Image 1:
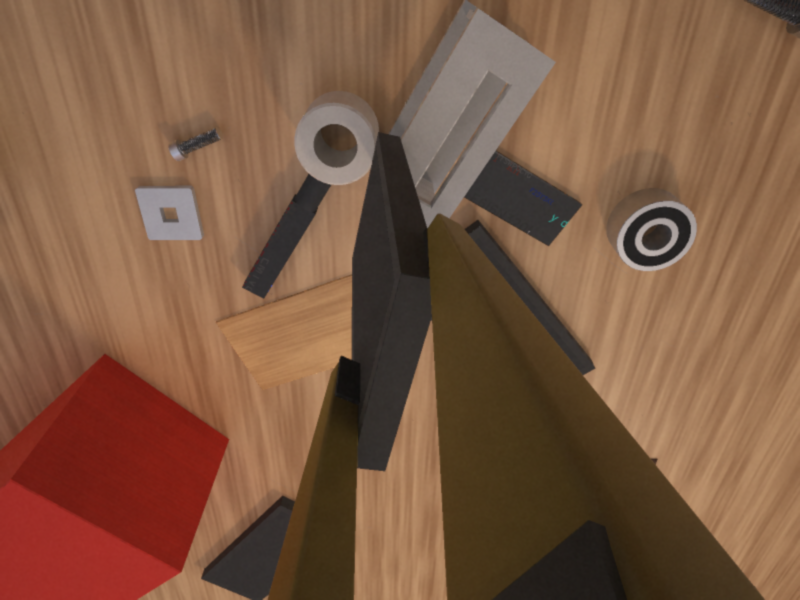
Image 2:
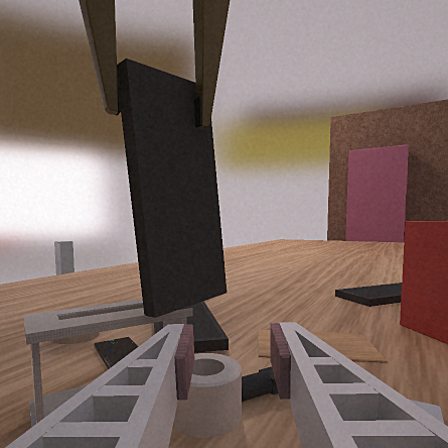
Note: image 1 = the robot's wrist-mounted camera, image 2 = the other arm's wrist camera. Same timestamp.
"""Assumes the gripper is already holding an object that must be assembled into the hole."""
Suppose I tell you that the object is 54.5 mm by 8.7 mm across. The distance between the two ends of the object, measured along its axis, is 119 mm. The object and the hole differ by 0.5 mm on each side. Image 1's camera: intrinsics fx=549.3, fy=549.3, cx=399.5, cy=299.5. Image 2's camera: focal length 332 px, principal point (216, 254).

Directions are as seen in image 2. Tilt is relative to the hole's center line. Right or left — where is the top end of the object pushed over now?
It is pushed over to the left.

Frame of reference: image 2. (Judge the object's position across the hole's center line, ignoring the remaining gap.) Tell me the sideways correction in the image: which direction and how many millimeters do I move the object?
Left, 40 mm
